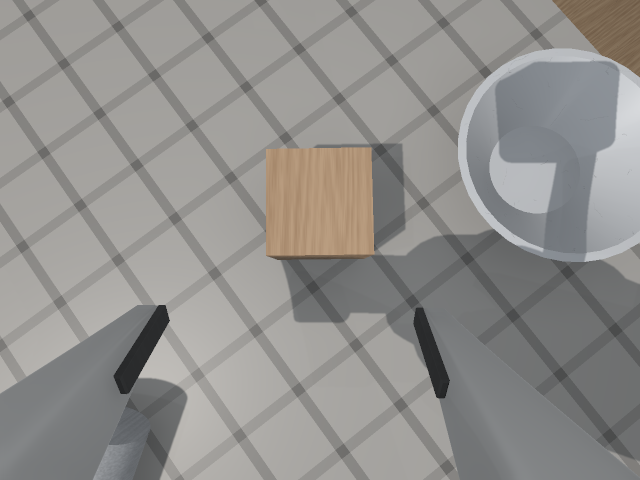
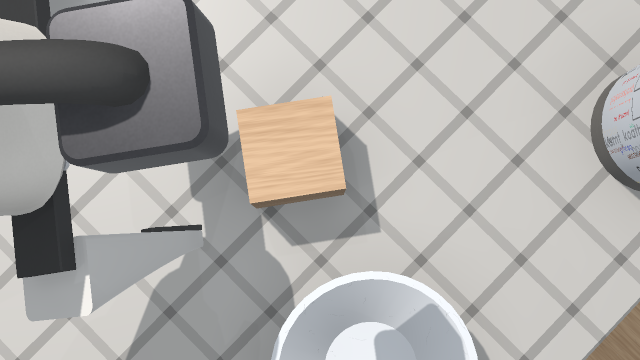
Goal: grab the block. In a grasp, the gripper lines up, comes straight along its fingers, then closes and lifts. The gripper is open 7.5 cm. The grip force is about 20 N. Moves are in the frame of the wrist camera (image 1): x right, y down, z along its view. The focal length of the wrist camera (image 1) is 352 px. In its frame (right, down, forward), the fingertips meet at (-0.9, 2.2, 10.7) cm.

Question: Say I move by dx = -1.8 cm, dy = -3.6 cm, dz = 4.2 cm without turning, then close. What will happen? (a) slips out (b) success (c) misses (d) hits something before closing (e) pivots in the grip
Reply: d

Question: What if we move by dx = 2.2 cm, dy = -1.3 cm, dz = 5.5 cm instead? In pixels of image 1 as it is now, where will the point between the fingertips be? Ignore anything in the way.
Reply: (348, 259)

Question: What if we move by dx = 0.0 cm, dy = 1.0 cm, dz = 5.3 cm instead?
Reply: (300, 312)
